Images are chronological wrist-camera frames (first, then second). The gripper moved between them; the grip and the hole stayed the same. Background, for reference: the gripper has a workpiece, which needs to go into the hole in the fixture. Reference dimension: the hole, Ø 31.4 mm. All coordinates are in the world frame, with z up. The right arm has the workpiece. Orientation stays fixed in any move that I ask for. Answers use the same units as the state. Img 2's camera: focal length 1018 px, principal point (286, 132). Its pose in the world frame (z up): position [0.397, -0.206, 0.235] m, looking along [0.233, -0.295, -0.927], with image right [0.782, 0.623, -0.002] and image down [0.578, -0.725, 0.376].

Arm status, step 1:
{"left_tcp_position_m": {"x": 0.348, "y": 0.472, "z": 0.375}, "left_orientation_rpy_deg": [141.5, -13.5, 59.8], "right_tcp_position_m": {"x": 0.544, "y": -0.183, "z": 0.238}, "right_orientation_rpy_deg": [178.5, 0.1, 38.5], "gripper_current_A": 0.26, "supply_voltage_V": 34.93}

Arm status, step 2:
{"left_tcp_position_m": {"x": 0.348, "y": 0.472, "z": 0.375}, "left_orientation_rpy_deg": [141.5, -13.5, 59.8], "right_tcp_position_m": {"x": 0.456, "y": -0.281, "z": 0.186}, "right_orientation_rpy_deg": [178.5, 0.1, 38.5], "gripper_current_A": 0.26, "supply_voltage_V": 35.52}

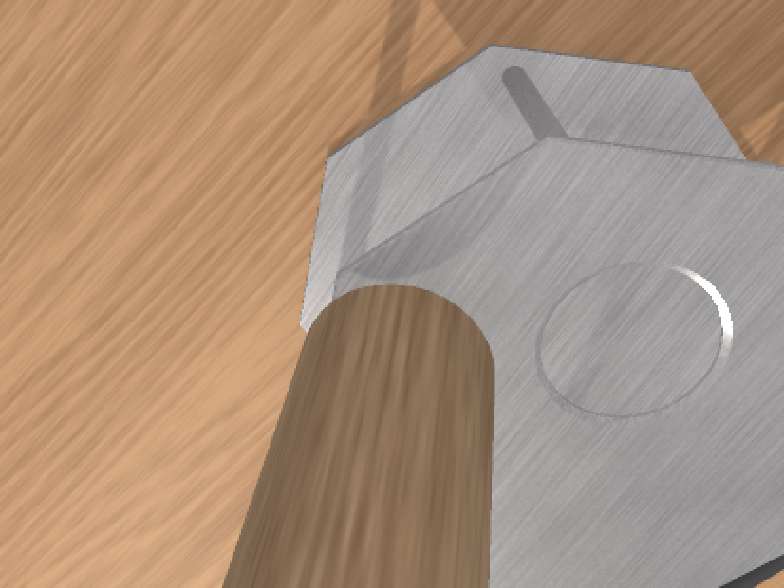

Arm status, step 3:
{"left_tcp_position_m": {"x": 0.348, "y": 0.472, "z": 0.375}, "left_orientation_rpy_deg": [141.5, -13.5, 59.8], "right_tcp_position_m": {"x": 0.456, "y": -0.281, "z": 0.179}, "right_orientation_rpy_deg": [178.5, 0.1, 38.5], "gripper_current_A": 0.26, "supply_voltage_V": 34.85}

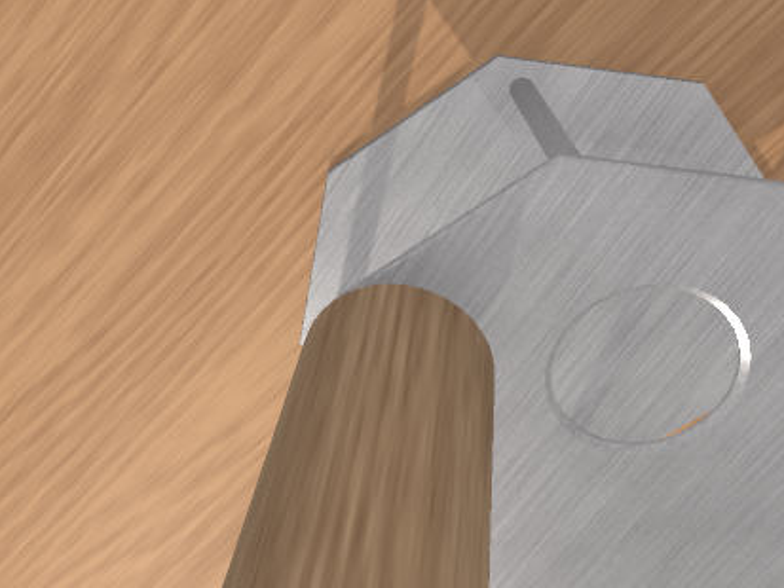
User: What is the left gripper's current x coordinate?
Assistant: 0.348 m
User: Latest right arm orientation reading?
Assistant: [178.5, 0.1, 38.5]
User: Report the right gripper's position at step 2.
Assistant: {"x": 0.456, "y": -0.281, "z": 0.186}
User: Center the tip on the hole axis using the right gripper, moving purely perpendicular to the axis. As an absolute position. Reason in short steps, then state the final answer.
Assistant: Now at {"x": 0.456, "y": -0.281, "z": 0.179}
Move by {"x": 0.036, "y": 0.022, "z": 0.000}
x: 0.456 + 0.036 = 0.492
y: -0.281 + 0.022 = -0.259
z: 0.179 + 0.000 = 0.179
Final answer: {"x": 0.492, "y": -0.259, "z": 0.179}
